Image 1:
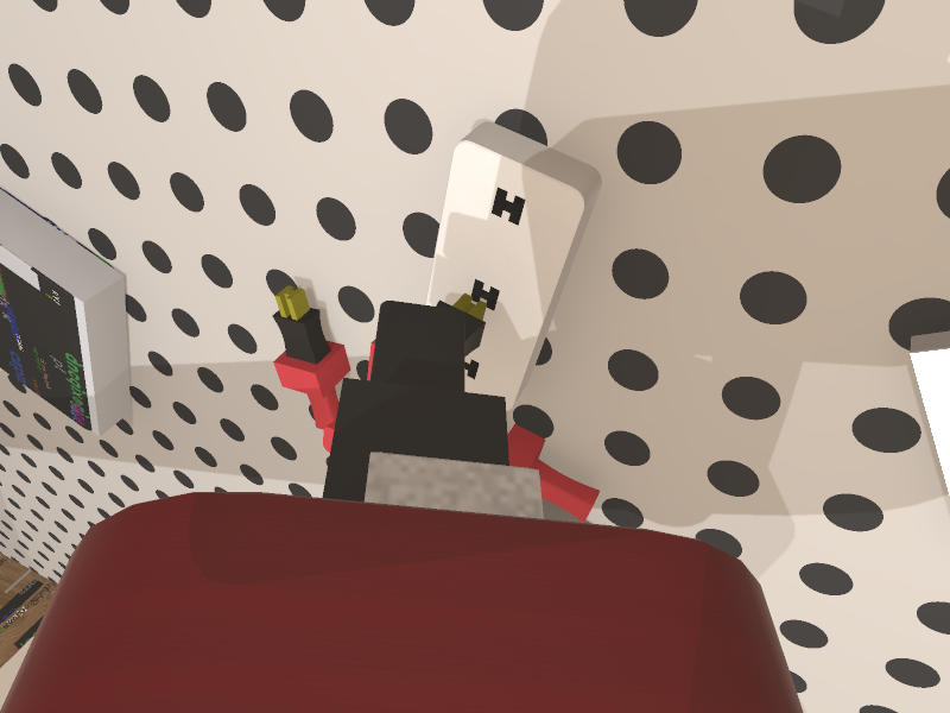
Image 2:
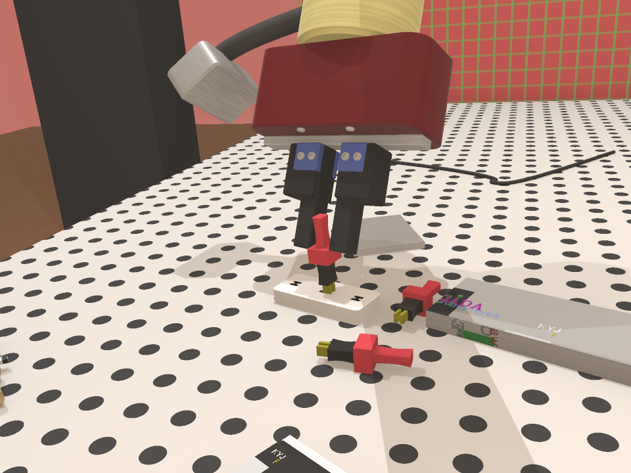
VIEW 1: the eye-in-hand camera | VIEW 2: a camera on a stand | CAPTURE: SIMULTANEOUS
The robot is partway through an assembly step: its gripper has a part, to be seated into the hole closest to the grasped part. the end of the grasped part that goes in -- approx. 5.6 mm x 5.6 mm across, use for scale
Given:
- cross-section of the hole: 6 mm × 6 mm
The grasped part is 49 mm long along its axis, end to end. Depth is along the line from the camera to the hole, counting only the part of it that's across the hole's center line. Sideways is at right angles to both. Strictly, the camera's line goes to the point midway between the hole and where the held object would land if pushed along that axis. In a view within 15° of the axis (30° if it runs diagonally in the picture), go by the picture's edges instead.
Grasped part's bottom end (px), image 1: (474, 307)
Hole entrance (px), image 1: (484, 295)
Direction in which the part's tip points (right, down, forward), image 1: [0.45, -0.55, 0.70]
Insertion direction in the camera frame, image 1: [0.45, -0.60, 0.66]
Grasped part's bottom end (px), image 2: (329, 291)
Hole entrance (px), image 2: (325, 290)
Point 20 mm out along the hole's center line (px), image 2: (323, 260)
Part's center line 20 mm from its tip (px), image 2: (325, 261)
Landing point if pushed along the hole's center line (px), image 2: (329, 292)
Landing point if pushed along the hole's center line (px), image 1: (475, 306)

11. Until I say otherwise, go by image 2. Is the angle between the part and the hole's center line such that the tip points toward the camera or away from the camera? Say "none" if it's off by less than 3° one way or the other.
none

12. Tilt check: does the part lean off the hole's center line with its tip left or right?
Right

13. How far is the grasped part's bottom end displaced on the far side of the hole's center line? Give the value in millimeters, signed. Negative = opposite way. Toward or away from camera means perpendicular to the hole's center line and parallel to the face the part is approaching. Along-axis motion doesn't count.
-3.6

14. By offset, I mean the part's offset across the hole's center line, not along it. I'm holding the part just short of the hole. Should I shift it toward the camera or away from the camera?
I should shift it away from the camera.
